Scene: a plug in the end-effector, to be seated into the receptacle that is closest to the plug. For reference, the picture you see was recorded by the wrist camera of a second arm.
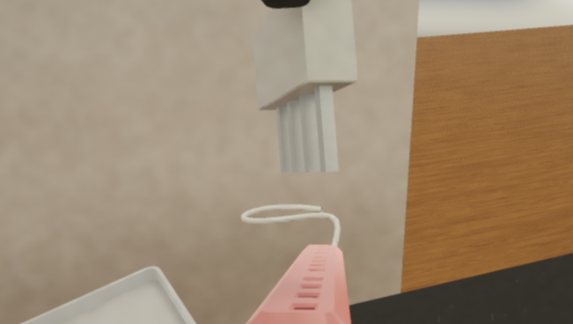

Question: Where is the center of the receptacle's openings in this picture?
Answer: (309, 290)
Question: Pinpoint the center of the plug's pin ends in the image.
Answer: (305, 172)
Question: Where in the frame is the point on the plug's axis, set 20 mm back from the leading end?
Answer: (298, 72)
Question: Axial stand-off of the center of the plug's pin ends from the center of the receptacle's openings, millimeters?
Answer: 21 mm
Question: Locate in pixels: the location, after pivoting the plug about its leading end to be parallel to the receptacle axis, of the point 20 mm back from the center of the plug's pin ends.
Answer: (307, 74)
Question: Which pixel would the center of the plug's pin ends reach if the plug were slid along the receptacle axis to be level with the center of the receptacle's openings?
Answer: (303, 282)
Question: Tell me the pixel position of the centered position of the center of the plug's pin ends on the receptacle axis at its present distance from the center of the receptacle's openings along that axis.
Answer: (311, 168)
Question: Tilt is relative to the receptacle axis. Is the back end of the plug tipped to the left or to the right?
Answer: left
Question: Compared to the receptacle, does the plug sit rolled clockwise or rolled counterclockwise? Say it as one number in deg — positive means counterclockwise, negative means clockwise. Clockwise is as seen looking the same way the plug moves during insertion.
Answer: 24
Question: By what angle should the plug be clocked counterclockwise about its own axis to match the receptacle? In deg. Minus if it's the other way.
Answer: -24
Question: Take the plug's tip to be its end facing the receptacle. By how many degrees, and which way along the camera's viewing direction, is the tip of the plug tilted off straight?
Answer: 6° away from the camera
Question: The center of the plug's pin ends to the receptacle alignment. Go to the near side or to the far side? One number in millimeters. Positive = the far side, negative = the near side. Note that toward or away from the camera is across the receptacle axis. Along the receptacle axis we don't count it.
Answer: -8
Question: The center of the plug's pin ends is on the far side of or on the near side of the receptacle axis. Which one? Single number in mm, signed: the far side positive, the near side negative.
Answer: 8
